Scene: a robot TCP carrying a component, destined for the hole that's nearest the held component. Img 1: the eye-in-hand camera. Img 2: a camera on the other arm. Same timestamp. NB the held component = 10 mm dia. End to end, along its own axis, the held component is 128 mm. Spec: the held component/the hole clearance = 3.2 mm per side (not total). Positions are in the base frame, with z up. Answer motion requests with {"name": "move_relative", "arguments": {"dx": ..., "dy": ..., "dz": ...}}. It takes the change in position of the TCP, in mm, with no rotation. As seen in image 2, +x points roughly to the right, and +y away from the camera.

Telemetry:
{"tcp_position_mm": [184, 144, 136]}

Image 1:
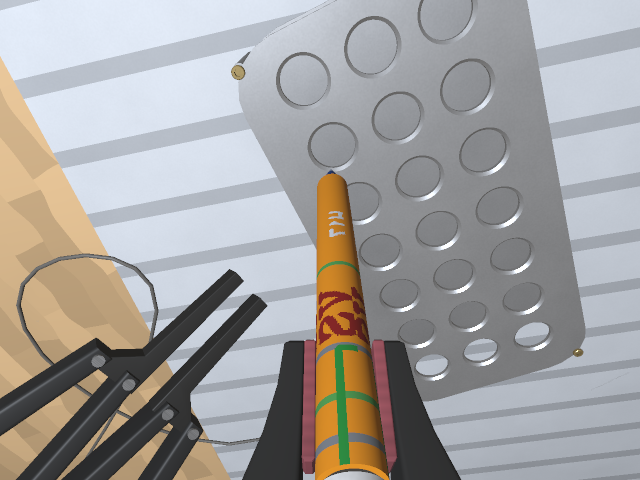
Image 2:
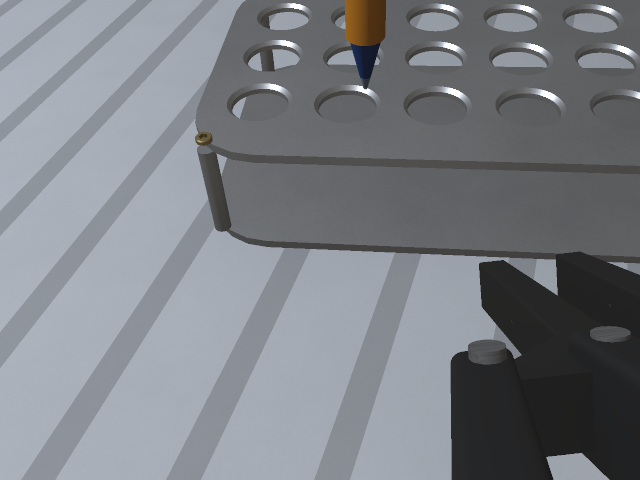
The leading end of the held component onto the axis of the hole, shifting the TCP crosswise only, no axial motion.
{"name": "move_relative", "arguments": {"dx": -5, "dy": 3, "dz": 0}}
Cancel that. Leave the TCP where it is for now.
{"name": "move_relative", "arguments": {"dx": 0, "dy": 0, "dz": 0}}
